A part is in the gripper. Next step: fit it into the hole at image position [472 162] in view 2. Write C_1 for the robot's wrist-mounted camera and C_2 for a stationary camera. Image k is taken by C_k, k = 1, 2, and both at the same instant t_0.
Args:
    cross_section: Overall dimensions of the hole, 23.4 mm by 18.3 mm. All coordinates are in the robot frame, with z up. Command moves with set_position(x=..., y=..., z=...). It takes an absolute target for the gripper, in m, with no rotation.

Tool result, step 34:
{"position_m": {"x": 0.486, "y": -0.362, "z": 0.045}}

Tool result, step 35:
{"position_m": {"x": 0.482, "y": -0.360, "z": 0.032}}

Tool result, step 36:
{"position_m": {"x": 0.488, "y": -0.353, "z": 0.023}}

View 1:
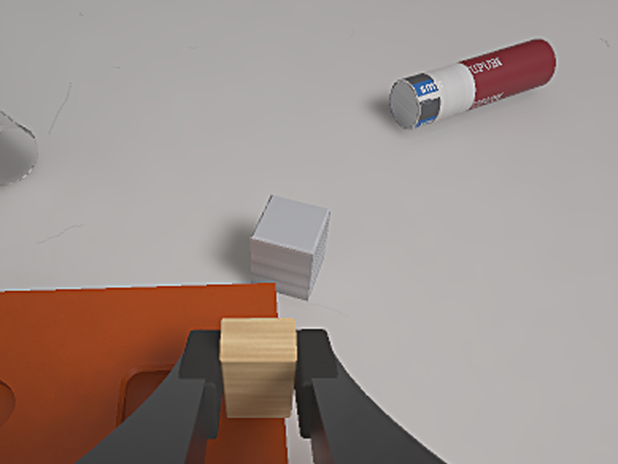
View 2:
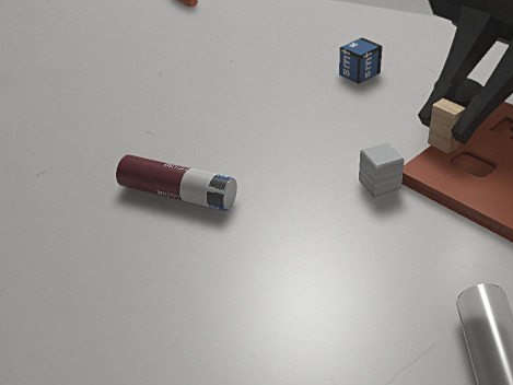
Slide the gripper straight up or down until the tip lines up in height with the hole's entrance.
set_position(x=0.488, y=-0.353, z=0.021)

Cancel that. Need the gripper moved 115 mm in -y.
set_position(x=0.488, y=-0.468, z=0.023)

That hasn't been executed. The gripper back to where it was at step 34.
set_position(x=0.486, y=-0.362, z=0.045)
